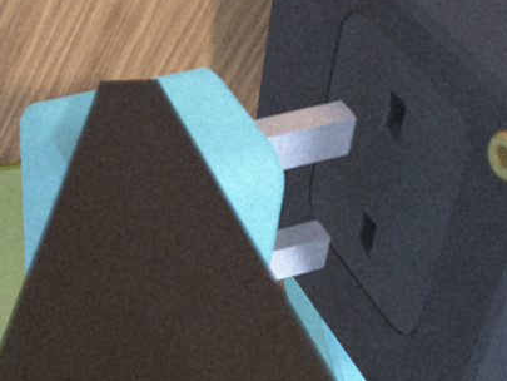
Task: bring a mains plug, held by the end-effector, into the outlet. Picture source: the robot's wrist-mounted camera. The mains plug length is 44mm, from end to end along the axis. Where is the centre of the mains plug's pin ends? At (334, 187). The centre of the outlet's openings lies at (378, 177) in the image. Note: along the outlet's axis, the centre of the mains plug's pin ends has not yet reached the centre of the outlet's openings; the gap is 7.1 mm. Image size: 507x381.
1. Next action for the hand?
It's lined up and straight, so slide it straight in.
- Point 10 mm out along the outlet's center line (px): (317, 192)
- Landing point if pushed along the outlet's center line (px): (378, 177)
